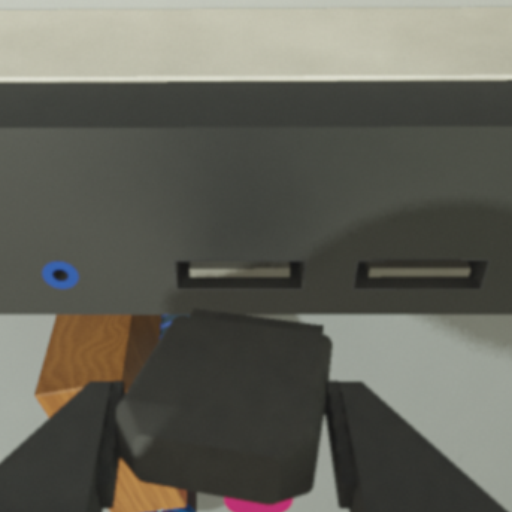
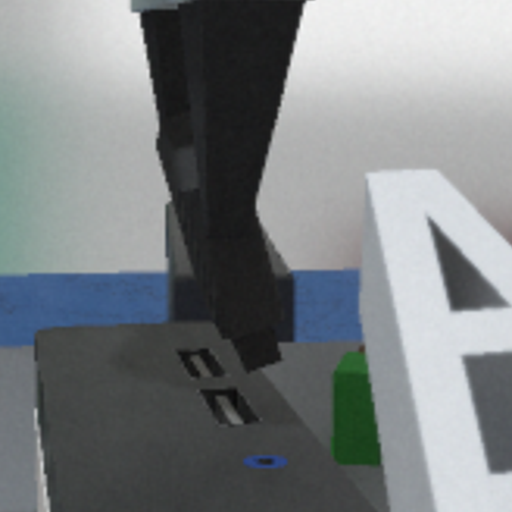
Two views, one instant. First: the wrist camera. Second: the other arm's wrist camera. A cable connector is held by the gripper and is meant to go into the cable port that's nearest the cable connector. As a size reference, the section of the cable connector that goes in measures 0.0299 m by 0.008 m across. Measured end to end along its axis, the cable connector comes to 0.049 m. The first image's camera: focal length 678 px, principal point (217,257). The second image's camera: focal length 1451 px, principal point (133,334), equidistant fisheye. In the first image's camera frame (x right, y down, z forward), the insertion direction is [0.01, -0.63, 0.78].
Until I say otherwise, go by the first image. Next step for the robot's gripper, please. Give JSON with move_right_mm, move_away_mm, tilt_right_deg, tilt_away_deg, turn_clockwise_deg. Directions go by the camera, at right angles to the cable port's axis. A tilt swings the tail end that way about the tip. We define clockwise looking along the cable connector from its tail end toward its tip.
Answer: {"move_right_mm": -3.5, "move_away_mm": -5.5, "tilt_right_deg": 12, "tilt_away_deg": 17, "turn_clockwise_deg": 0}

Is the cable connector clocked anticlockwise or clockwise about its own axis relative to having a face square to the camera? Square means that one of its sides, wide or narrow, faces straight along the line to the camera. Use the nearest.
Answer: anticlockwise
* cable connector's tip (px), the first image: (257,331)
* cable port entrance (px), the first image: (239,274)
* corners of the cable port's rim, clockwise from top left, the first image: (175,261), (305,260), (302,288), (176,288)
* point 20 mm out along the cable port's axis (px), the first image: (241,334)
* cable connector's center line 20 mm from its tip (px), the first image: (240,377)
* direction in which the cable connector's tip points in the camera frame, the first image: [0.23, -0.36, 0.90]
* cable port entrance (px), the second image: (228,405)
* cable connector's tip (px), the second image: (250,338)
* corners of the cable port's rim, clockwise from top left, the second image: (198,390), (236,388), (261,423), (219,424)
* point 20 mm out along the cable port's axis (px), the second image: (228,314)
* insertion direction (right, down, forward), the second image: [0.02, 0.98, 0.20]
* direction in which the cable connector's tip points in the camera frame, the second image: [0.28, 0.86, 0.42]
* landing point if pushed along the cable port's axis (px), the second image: (250,400)
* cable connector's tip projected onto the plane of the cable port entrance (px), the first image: (254,291)

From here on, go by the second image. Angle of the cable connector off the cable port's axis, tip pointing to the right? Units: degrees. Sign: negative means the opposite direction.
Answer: 14

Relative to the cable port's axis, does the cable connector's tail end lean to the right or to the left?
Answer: left
